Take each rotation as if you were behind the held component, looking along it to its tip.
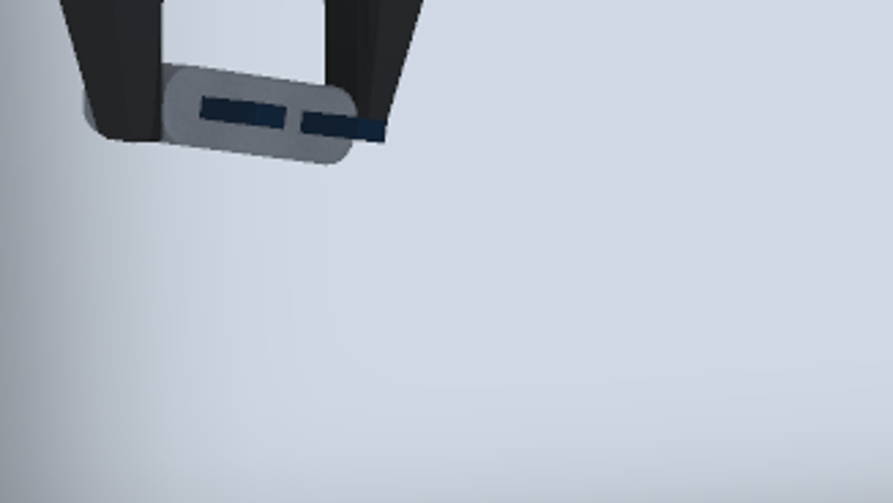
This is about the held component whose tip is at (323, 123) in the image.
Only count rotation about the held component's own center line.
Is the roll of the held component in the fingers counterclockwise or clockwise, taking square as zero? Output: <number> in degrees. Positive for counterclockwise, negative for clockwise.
9
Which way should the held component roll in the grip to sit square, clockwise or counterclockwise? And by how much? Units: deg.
Clockwise, 9 degrees
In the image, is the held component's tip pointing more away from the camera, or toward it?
Toward
